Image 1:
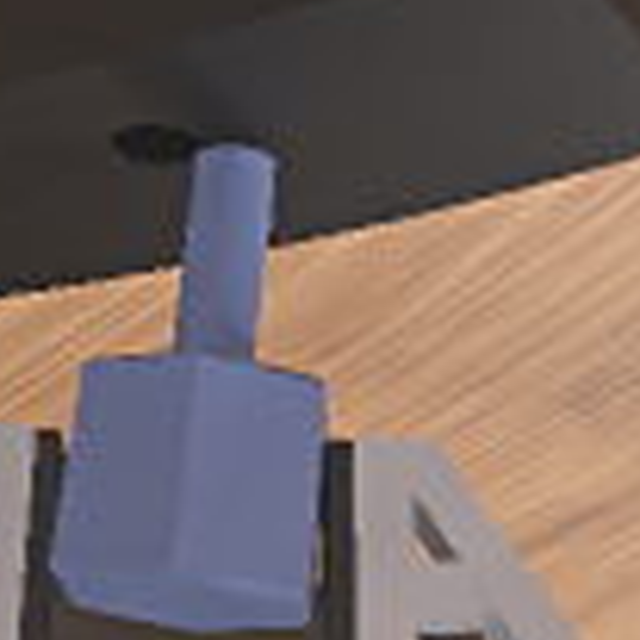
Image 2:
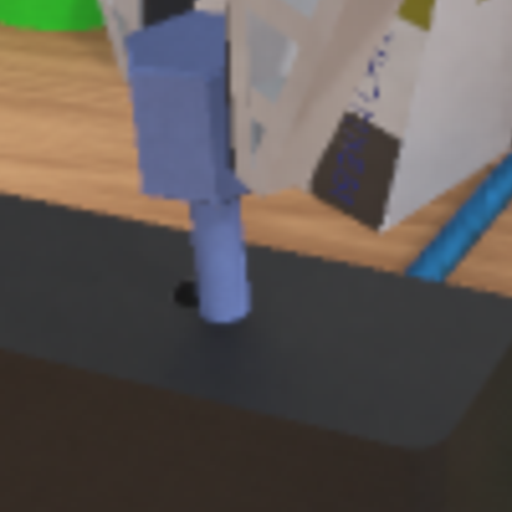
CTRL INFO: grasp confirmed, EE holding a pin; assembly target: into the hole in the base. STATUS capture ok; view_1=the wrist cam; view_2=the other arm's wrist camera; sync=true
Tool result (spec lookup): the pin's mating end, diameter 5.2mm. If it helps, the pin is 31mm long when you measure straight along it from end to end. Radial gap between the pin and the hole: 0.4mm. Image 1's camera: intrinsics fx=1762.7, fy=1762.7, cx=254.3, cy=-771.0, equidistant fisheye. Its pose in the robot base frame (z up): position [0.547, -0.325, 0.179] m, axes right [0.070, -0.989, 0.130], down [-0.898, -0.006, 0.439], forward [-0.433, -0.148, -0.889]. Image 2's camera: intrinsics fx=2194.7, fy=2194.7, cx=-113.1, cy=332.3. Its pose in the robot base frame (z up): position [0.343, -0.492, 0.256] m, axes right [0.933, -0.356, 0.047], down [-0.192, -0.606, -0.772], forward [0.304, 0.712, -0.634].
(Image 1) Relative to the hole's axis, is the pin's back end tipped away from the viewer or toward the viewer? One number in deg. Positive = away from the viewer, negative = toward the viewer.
1

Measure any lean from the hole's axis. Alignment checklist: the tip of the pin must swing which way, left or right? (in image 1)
left

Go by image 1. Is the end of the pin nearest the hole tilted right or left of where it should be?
right

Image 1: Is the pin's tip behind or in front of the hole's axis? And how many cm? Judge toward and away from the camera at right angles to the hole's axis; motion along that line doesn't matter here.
0.0 cm
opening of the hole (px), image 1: (154, 147)
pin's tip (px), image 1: (236, 157)
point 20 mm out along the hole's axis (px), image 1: (129, 424)
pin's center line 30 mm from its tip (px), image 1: (184, 586)
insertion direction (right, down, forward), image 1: [0.04, -0.54, 0.84]
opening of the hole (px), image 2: (200, 291)
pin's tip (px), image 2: (224, 312)
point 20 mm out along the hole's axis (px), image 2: (191, 127)
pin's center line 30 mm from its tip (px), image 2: (200, 52)
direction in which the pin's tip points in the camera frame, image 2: [0.16, 0.85, 0.50]
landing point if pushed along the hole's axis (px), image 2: (224, 314)
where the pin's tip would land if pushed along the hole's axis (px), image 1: (236, 154)
